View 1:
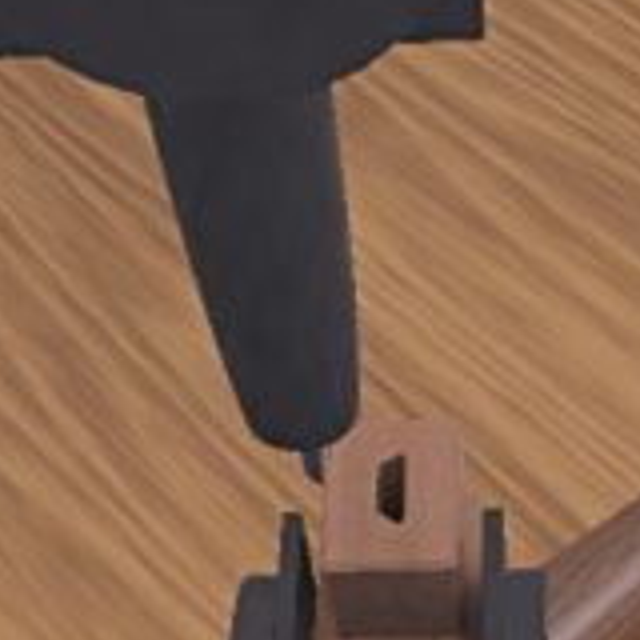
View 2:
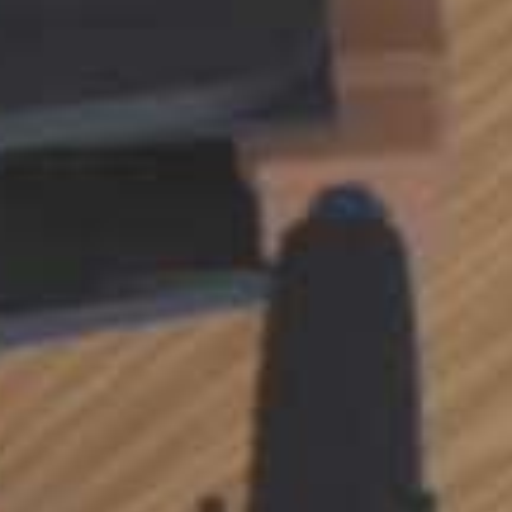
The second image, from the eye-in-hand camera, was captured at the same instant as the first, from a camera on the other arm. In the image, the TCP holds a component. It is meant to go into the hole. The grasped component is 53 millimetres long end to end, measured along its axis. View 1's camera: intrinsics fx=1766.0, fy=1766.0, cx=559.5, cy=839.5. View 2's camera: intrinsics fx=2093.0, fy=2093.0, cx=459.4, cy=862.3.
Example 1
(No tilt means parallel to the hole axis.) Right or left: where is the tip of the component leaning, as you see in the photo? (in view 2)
right

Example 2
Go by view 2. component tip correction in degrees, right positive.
-4.6

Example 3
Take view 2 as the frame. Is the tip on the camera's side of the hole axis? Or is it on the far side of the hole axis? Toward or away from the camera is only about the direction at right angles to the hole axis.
camera's side

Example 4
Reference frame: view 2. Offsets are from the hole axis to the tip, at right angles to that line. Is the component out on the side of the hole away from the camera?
No

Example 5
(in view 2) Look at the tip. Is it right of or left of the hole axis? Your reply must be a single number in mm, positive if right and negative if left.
-0.3
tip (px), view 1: [316, 461]
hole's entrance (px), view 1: [391, 488]
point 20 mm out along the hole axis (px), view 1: [358, 246]
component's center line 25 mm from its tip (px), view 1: [253, 154]
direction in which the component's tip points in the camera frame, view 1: [0.01, 0.44, 0.90]
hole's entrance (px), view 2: [351, 209]
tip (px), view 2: [345, 189]
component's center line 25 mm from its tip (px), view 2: [336, 457]
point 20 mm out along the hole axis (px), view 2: [368, 412]
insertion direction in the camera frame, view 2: [-0.09, -0.84, 0.53]
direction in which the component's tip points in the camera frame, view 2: [-0.01, -0.85, 0.53]
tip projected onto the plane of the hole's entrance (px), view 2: [342, 159]
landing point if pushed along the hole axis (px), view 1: [322, 494]

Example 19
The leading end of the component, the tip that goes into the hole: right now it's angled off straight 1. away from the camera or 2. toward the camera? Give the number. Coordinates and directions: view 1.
1

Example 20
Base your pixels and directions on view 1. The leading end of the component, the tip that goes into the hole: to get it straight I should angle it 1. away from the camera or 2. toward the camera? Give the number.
2

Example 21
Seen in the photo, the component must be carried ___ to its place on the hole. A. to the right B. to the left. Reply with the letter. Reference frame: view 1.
A

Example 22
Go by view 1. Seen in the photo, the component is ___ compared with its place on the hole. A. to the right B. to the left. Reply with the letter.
B
